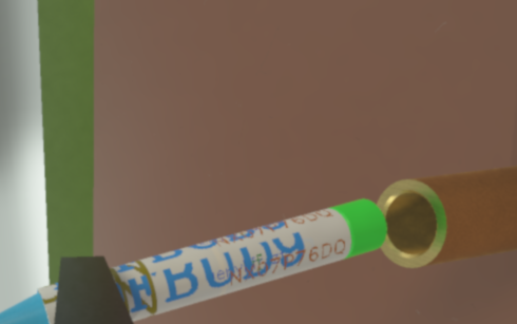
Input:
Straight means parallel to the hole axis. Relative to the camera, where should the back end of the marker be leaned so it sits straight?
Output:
Toward the camera
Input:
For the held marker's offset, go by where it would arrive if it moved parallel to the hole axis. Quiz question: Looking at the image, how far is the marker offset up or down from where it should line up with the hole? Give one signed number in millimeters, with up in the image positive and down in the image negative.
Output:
+1.8 mm
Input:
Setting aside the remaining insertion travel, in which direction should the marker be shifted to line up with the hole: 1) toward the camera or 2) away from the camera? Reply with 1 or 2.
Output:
1
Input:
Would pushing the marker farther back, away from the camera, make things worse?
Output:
Yes
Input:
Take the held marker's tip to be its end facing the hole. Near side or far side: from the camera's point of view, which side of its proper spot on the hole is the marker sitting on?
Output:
Far side
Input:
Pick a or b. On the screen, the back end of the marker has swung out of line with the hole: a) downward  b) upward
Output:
a
